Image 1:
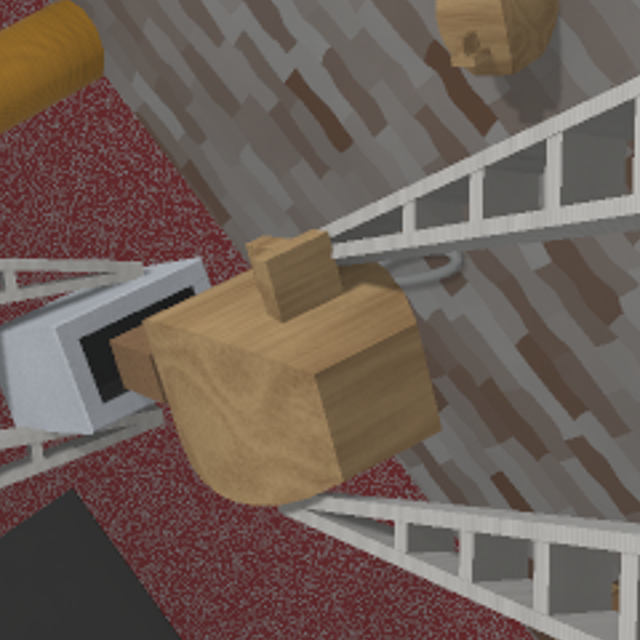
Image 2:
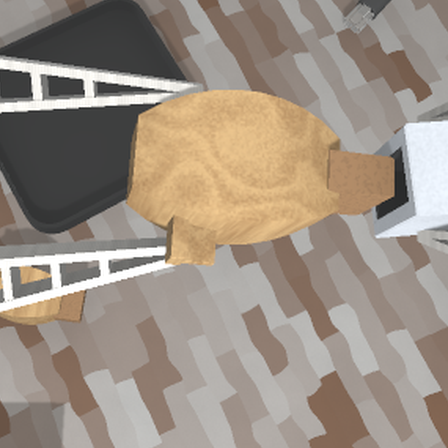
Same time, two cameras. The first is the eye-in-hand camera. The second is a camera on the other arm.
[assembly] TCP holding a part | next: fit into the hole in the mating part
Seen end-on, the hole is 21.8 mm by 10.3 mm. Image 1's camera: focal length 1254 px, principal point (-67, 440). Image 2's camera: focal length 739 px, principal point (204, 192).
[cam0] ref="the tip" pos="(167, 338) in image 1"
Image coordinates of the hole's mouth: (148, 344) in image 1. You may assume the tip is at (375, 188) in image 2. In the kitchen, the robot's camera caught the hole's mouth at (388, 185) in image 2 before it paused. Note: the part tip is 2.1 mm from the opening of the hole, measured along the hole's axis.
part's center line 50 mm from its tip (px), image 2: (139, 161)
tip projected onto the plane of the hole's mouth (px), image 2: (385, 187)
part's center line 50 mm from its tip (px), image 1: (372, 400)
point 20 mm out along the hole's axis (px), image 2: (293, 192)
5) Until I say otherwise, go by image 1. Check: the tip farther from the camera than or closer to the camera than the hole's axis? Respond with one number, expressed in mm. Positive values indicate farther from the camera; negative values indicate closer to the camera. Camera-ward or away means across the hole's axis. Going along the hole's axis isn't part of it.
2.2
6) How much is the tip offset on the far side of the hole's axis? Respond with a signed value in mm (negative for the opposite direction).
2.2
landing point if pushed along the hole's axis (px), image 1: (160, 338)
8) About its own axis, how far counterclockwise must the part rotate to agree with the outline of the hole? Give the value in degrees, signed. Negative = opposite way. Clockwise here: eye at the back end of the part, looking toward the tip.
-2
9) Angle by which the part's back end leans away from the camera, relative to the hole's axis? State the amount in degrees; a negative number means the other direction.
-5
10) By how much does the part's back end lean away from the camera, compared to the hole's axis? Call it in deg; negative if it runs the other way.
-5
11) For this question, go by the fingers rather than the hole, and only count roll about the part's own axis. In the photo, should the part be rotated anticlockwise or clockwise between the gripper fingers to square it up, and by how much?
It should be rotated 26° clockwise between the fingers.
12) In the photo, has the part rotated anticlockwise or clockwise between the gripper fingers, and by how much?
It has rotated 26° anticlockwise between the fingers.
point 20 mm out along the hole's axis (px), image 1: (224, 338)
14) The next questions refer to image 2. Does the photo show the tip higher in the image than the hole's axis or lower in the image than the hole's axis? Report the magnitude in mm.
lower, 0.4 mm
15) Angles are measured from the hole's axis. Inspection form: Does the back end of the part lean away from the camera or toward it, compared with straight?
The back end leans 6° toward the camera.
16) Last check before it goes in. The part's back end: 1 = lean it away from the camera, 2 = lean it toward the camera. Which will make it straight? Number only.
1
